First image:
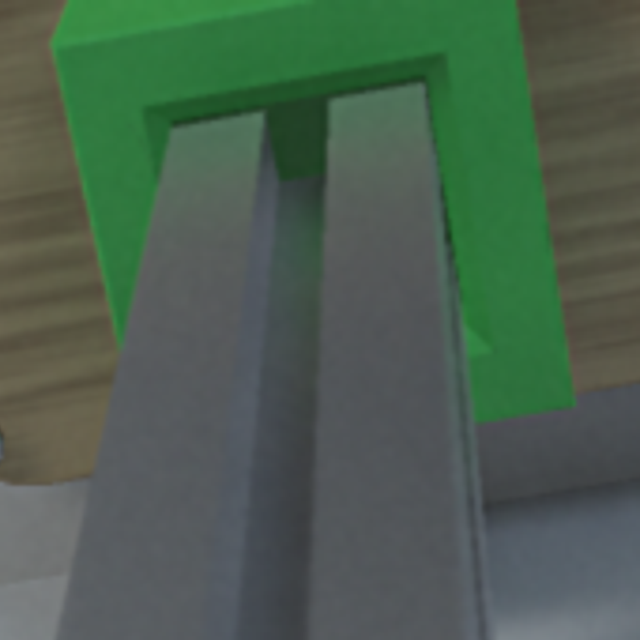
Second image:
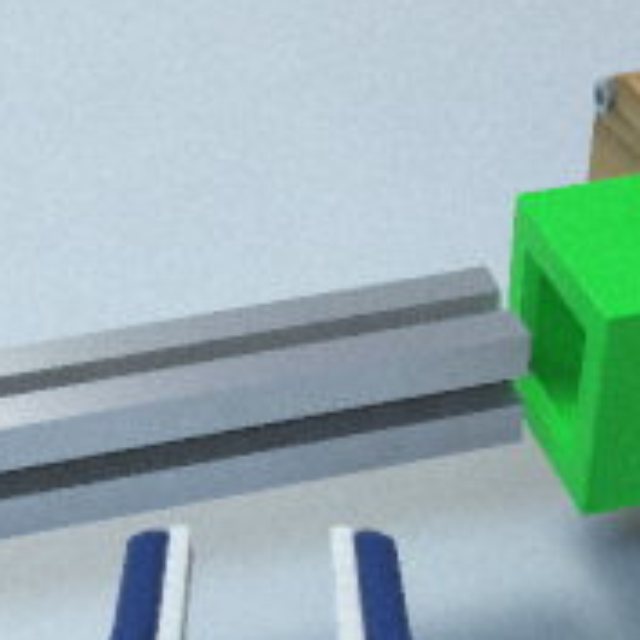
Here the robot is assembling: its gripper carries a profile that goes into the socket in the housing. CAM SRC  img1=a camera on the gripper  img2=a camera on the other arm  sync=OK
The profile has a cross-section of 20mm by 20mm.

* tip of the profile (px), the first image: [320, 231]
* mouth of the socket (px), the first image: [321, 231]
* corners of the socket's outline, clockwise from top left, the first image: [170, 127], [425, 81], [467, 332], [221, 375]
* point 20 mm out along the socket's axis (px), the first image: [318, 302]
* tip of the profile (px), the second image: [503, 353]
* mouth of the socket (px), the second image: [547, 354]
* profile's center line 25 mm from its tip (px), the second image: [349, 381]
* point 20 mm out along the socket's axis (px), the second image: [427, 376]
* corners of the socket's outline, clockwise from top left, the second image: [529, 263], [579, 335], [566, 445], [519, 371]
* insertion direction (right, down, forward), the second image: [0.97, -0.19, 0.13]
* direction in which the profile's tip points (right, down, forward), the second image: [0.97, -0.19, 0.13]
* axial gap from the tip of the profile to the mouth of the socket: 7.7 mm
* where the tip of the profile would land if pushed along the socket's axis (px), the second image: [550, 345]
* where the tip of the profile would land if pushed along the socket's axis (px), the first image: [321, 205]
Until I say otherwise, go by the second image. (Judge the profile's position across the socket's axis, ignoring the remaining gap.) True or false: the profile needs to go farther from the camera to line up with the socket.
True
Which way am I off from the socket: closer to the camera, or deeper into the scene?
Closer to the camera.
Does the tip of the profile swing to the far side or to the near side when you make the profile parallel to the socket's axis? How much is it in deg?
0°
